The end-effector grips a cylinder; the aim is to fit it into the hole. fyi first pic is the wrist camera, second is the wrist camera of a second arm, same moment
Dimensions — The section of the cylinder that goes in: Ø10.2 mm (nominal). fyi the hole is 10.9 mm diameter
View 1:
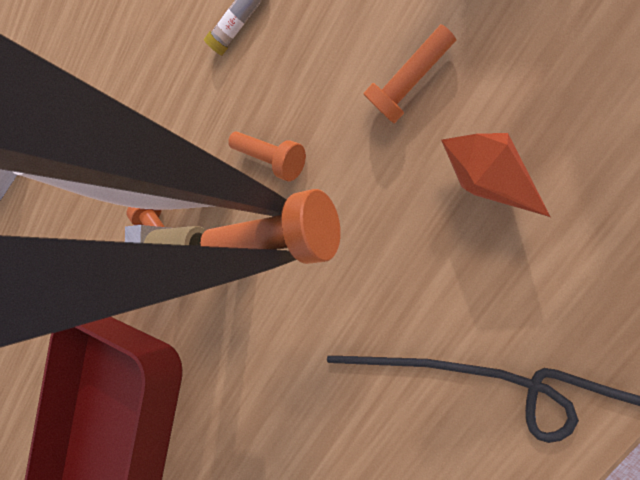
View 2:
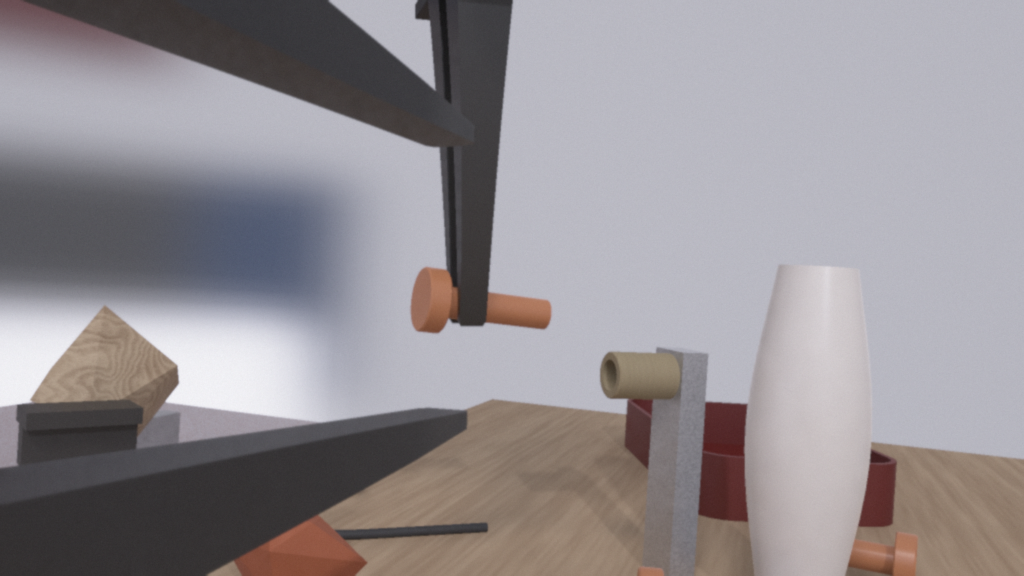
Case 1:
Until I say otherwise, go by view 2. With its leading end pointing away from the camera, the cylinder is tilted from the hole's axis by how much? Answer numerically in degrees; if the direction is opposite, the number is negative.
4
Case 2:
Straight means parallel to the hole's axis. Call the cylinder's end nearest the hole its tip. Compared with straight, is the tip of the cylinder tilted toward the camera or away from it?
The tip is tilted 4° away from the camera.
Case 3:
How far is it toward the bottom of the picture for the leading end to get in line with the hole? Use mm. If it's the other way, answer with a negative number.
19.9
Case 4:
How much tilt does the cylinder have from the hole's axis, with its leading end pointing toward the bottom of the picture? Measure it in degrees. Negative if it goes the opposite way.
4
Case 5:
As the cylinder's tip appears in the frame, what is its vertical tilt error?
Tip tilted down
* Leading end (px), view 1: (212,243)
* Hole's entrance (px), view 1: (198,245)
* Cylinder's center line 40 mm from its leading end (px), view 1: (309,227)
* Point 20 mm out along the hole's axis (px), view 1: (237,243)
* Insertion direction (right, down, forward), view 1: [-0.88, 0.06, 0.47]
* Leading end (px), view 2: (544,314)
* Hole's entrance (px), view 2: (609,375)
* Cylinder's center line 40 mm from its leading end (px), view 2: (433,300)
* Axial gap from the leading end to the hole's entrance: 25.2 mm
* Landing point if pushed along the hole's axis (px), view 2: (611,317)
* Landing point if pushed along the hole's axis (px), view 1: (159,247)
